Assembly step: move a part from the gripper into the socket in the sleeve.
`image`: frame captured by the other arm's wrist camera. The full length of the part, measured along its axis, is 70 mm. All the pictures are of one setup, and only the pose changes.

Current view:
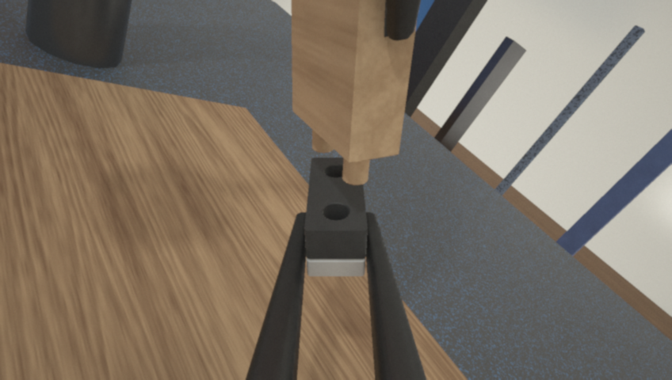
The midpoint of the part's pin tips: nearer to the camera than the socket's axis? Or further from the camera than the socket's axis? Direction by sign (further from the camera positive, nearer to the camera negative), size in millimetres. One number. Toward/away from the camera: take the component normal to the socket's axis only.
-2.1
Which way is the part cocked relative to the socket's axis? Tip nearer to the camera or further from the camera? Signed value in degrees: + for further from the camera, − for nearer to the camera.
-5.4
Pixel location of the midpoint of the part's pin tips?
[337, 163]

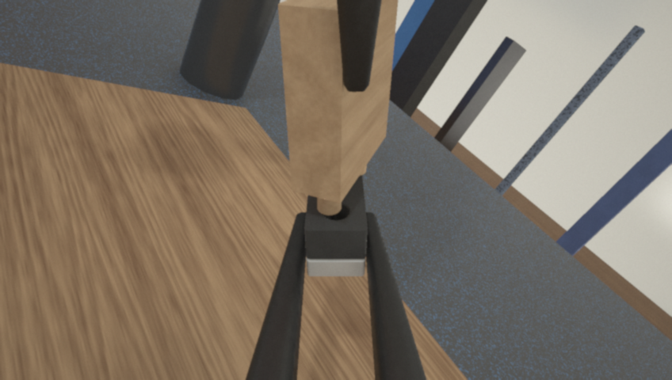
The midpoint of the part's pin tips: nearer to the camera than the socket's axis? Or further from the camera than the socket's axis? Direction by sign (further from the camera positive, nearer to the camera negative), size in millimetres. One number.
0.0
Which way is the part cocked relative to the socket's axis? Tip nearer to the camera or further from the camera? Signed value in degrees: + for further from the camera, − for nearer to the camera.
+0.6
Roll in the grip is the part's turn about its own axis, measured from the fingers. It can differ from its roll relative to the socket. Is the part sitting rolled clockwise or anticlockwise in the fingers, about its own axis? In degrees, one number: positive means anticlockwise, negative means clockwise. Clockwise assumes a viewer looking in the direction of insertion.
-23.5
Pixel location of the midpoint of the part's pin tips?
[343, 188]

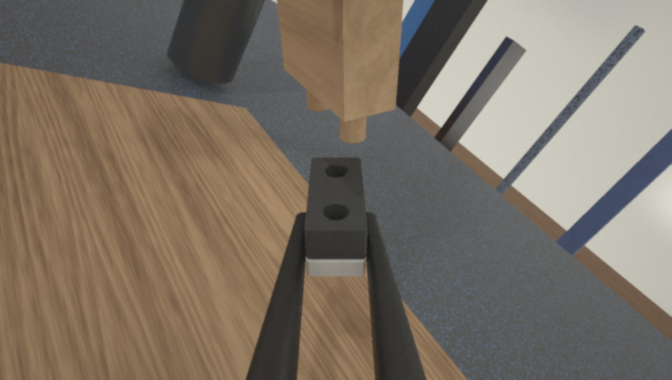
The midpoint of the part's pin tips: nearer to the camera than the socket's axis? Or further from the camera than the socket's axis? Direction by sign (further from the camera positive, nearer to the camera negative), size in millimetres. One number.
+3.8
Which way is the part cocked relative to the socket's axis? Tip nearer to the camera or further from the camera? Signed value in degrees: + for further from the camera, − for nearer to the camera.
+1.6
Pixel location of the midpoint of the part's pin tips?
[334, 121]

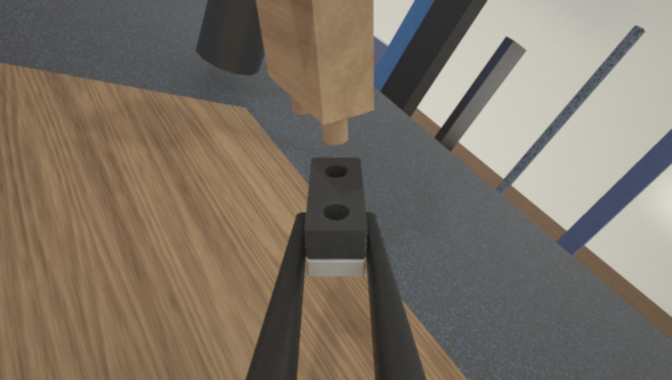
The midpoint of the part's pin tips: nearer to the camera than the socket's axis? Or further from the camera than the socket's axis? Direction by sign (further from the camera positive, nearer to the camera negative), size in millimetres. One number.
+6.4
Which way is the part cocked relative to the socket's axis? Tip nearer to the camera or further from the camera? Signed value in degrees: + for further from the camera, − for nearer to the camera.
+1.4
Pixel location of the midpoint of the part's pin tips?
[318, 124]

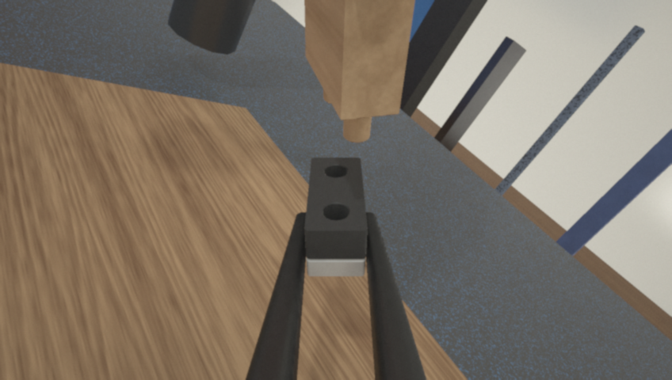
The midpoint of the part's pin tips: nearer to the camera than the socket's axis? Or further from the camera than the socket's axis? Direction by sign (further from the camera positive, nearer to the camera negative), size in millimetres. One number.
+1.6
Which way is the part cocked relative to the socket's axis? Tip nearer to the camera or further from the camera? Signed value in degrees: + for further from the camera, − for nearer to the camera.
+3.7
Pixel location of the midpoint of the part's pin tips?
[344, 116]

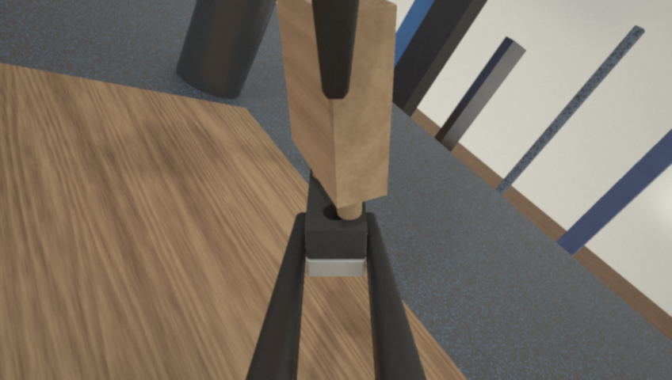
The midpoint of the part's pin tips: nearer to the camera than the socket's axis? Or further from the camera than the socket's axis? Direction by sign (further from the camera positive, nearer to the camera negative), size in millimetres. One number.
-2.6
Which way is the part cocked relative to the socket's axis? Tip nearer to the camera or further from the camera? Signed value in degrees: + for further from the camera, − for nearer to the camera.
+0.7
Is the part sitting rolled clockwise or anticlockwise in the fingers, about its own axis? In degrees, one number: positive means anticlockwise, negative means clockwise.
+21.8
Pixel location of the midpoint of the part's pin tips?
[335, 192]

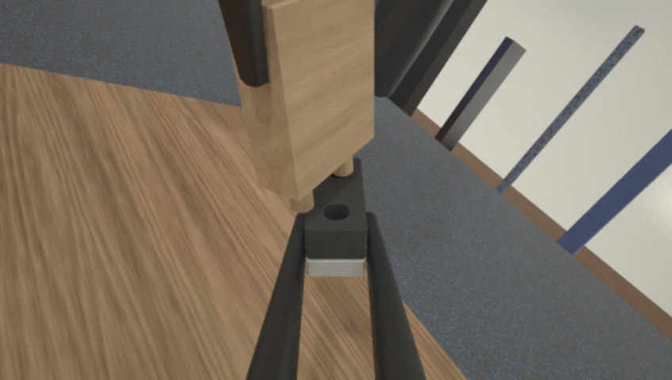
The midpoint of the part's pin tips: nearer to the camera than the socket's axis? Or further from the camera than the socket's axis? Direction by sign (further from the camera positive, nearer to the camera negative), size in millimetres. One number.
-0.2
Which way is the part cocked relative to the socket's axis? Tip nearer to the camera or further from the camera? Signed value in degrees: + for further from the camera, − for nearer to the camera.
+0.1
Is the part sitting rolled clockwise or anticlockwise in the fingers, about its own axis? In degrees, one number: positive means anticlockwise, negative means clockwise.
0.0
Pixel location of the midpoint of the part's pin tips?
[323, 188]

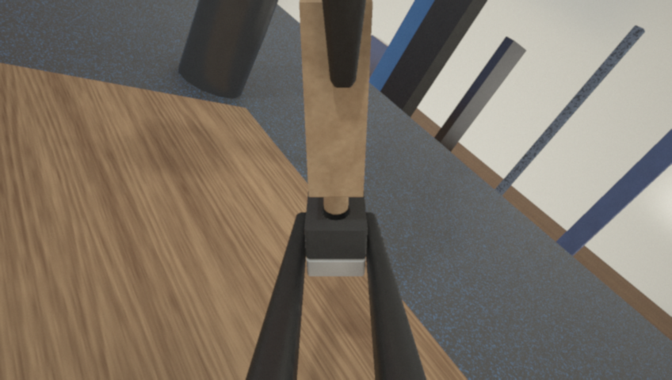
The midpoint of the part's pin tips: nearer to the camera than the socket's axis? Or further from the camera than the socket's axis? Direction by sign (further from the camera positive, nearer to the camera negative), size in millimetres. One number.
0.0
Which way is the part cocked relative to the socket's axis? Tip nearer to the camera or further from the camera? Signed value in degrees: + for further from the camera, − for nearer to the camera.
0.0
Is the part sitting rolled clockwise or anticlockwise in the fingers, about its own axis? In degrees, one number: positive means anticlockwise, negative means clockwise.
0.0
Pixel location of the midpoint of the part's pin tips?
[335, 186]
